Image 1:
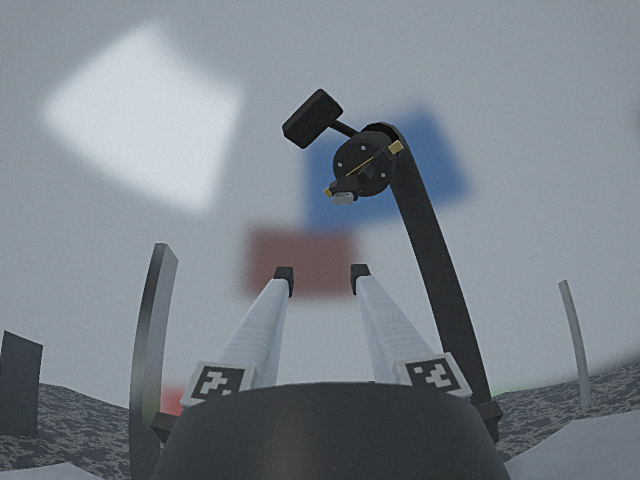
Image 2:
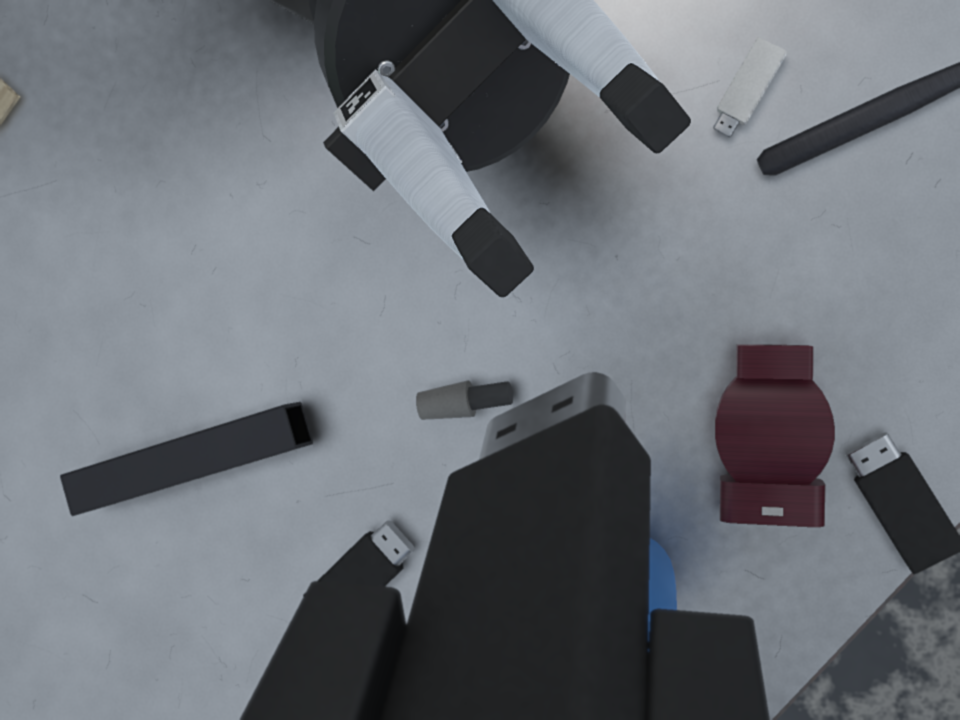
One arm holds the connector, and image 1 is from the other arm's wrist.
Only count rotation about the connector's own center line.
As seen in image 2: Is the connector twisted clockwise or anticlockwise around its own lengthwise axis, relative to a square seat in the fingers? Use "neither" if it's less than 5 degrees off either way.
Anticlockwise

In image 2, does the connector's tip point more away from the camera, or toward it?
Away
